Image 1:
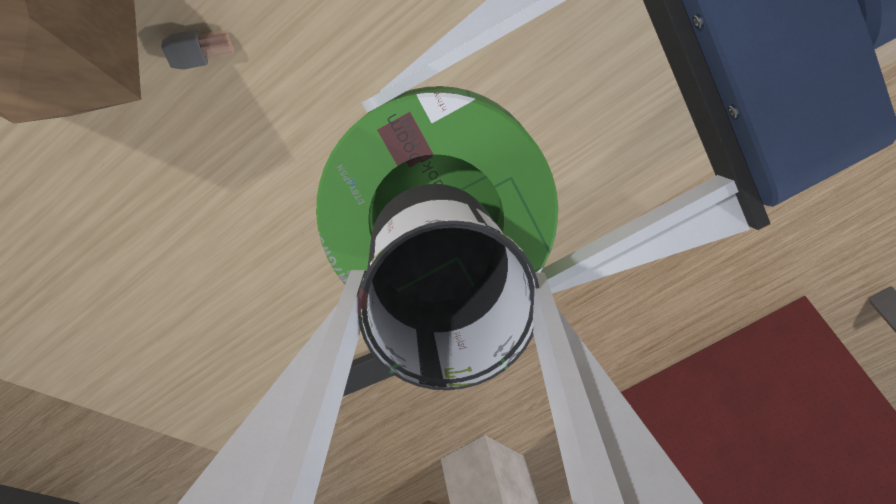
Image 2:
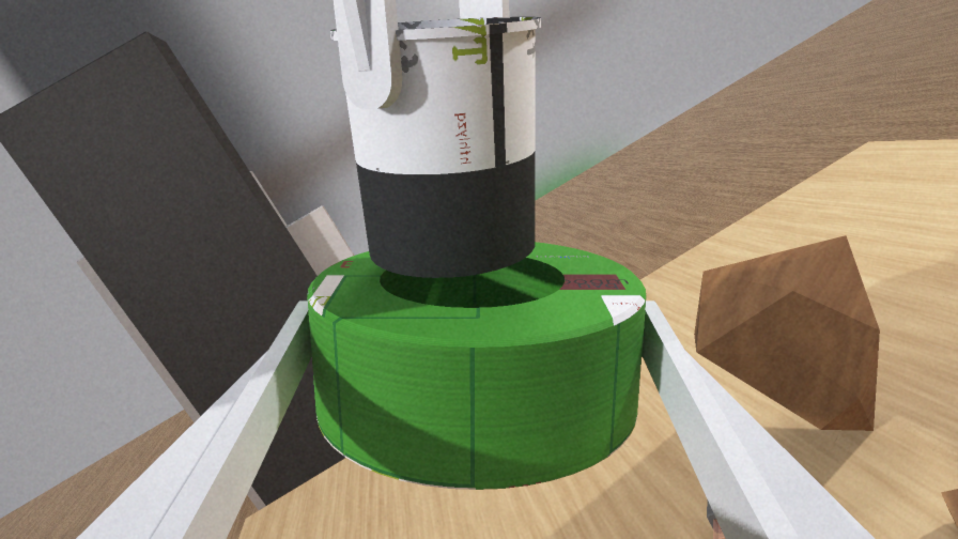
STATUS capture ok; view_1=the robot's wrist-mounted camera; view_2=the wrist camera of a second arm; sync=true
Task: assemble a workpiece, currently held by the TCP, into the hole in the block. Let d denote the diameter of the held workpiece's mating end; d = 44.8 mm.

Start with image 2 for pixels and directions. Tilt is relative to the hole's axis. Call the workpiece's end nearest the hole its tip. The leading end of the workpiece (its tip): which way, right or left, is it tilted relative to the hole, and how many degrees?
Right, 3°

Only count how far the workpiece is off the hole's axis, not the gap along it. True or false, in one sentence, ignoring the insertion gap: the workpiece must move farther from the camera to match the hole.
False, it must not move farther from the camera.

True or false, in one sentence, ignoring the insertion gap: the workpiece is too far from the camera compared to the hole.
True, it is too far from the camera.

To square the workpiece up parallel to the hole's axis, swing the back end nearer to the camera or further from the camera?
further

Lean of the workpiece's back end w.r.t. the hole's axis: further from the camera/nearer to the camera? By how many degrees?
nearer, 5°

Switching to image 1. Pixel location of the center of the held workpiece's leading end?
[433, 245]

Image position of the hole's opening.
[436, 222]

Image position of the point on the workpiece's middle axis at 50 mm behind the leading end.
[447, 299]

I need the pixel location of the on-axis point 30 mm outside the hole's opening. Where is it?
[433, 247]

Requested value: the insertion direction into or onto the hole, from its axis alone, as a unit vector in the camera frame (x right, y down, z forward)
[0.01, -0.31, 0.95]

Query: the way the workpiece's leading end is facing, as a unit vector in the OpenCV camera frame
[-0.10, -0.32, 0.94]

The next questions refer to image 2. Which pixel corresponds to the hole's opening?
[472, 276]

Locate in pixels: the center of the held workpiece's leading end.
[452, 245]

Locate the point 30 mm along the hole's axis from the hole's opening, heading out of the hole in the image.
[472, 164]

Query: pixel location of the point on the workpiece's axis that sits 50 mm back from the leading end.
[438, 52]

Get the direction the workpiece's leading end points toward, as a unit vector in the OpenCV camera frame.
[0.05, 0.93, 0.37]

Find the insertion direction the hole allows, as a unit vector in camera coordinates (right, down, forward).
[0.00, 0.96, 0.29]

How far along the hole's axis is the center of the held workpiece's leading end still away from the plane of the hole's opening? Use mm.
7.6 mm

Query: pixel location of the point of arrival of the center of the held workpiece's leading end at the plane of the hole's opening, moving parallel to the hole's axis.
[452, 272]

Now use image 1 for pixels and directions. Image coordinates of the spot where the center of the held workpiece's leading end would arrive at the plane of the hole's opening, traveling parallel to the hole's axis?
[434, 239]
